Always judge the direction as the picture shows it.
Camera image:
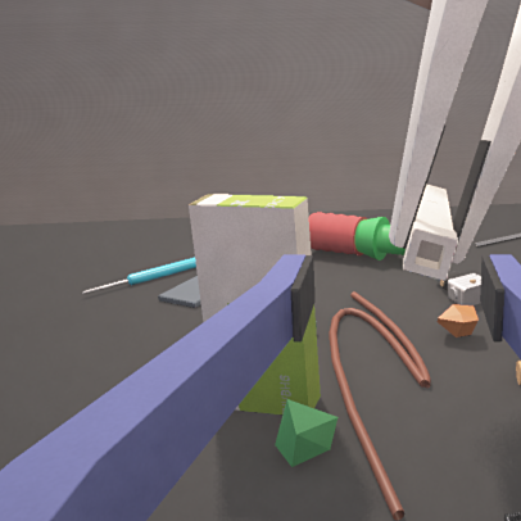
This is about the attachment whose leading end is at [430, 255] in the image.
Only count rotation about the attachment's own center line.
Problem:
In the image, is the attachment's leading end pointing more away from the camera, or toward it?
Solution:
Toward

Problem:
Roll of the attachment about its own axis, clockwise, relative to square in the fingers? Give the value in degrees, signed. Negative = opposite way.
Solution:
-5

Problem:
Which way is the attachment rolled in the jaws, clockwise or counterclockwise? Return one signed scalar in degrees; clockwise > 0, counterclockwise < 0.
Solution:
-5
